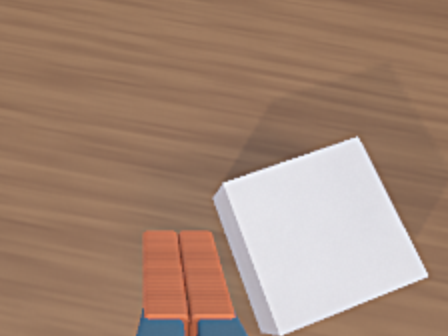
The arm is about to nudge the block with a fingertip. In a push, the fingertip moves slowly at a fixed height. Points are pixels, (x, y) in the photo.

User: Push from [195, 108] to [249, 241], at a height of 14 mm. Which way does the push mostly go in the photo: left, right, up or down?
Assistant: down

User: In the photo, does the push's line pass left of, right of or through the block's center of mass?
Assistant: Left of it

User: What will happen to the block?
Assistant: It slides, and turns counterclockwise by about 40° (seen from above).
